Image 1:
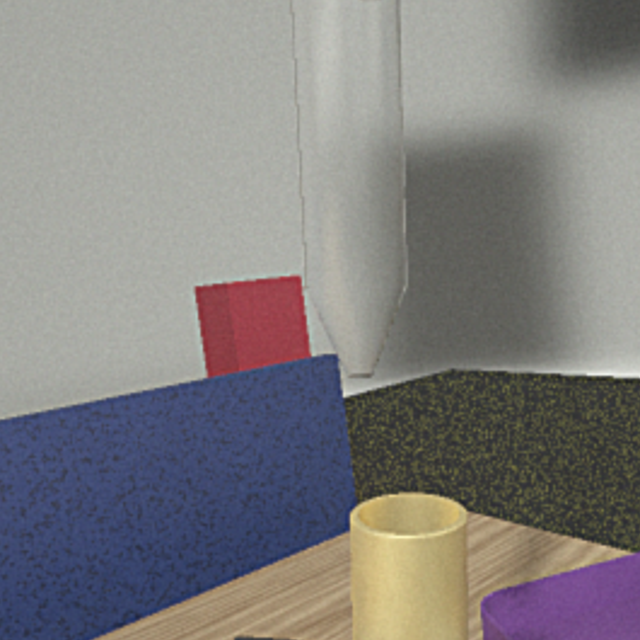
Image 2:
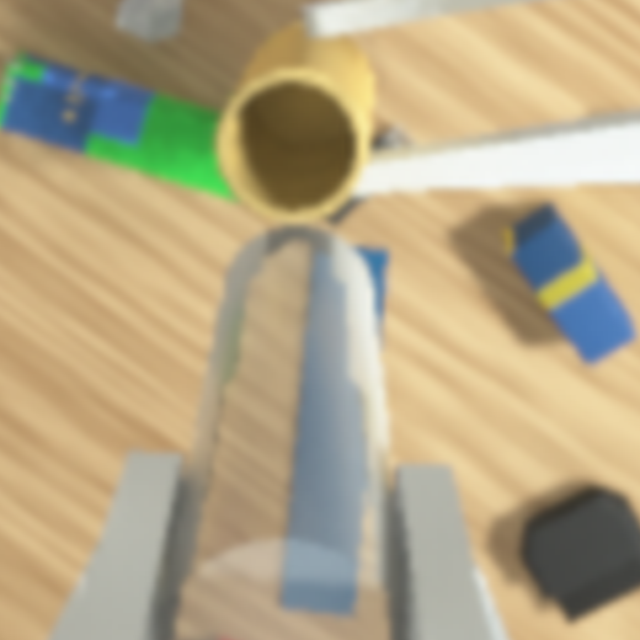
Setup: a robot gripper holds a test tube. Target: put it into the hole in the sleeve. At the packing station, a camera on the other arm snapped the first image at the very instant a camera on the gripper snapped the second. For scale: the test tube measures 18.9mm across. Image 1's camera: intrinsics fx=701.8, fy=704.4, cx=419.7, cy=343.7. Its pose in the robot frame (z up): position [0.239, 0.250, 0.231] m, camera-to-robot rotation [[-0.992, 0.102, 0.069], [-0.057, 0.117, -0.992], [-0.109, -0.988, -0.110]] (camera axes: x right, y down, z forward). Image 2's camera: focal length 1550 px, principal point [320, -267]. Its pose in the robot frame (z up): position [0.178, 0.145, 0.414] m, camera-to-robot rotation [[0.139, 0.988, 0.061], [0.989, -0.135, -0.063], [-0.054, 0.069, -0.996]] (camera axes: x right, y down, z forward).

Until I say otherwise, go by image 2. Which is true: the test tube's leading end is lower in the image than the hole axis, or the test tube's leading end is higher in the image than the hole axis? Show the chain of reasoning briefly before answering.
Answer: Tip at [298, 258], hole at [291, 146]
Gap along the axis ≈ 27.5 mm
Pushed straight in, it lands at [310, 203]
Its miss has a component of 56.7 px down in the image
Scale that way ≈ 6.62 px/mm
Offset = 56.7 / 6.62 = 8.6 mm
=> lower
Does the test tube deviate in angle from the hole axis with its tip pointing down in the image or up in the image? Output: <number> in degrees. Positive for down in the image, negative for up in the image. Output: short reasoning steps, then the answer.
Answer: Tip at [298, 258]
50 mm back along its center line: [292, 409]
If it were straight, that would be at [265, 408]
The difference has a component of 1.2 px down in the image
At about 9.91 px/mm, that's 1.2 / 9.91 = 0.1 mm
Its tail end leans asin(0.1 / 50) = 0° that way
=> 0
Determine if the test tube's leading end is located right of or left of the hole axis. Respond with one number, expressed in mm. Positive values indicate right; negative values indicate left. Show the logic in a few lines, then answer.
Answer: Tip at [298, 258], hole at [291, 146]
Gap along the axis ≈ 27.5 mm
Pushed straight in, it lands at [310, 203]
Its miss has a component of 18.7 px right
Scale that way ≈ 6.55 px/mm
Offset = 18.7 / 6.55 = 2.9 mm
=> 2.9
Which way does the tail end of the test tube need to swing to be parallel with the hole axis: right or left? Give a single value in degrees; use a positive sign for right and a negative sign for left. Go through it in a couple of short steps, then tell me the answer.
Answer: Tip at [298, 258]
50 mm back along its center line: [292, 409]
If it were straight, that would be at [265, 408]
The difference has a component of 26.2 px right
At about 9.76 px/mm, that's 26.2 / 9.76 = 2.7 mm
Its tail end leans asin(2.7 / 50) = 3° that way, so its tip points left
=> -3
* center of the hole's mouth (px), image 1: [408, 512]
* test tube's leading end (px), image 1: [359, 375]
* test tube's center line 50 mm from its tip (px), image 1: [349, 99]
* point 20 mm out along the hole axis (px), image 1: [407, 413]
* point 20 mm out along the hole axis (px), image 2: [281, 179]
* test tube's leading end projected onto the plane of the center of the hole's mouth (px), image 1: [363, 515]
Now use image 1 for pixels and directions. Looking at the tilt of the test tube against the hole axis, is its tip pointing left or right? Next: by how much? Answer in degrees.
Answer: right, 1°
